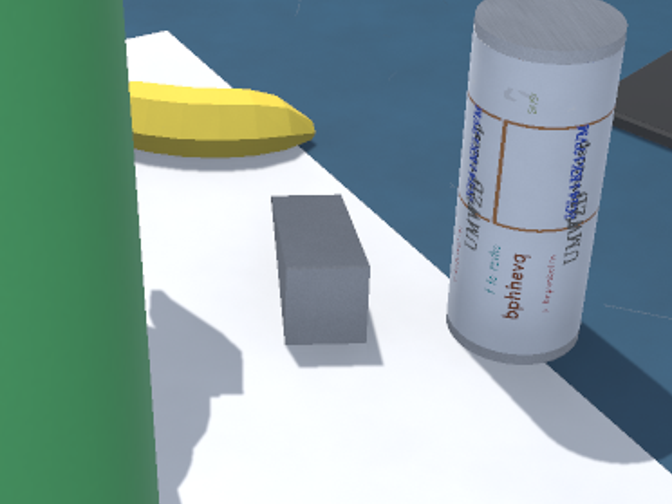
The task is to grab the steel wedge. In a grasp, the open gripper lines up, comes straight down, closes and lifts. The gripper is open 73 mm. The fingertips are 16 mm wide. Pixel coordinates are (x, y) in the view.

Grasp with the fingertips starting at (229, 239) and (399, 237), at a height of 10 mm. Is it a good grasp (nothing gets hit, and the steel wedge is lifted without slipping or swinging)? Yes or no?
Yes
